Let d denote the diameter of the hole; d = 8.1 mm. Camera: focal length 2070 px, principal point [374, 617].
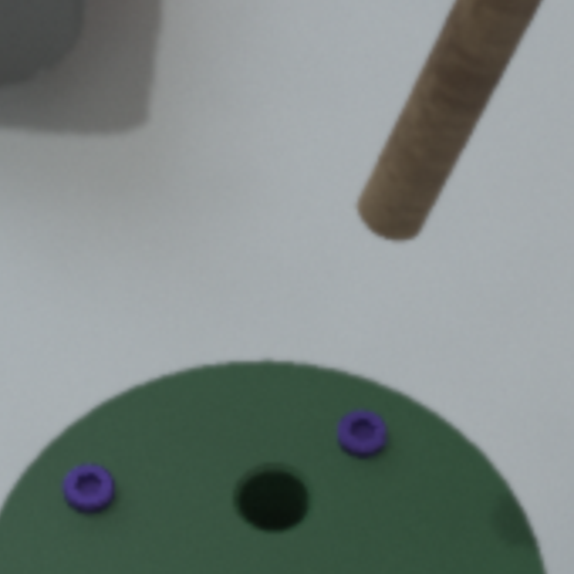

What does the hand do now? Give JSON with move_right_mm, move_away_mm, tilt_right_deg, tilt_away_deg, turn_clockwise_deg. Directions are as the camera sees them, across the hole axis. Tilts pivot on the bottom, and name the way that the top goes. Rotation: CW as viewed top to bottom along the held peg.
{"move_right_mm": -10.0, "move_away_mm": -8.1, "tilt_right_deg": -17, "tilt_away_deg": -10, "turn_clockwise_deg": 0}
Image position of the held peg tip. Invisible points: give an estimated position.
[385, 222]
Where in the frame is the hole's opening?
[274, 497]
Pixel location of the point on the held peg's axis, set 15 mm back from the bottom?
[444, 107]
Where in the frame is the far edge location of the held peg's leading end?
[385, 205]
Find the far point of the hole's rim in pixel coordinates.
[276, 467]
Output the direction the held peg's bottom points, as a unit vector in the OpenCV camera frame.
[-0.35, 0.56, 0.75]
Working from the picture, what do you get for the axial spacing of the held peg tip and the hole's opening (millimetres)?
41
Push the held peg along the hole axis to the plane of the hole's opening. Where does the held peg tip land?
[365, 442]
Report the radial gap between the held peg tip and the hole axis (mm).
13
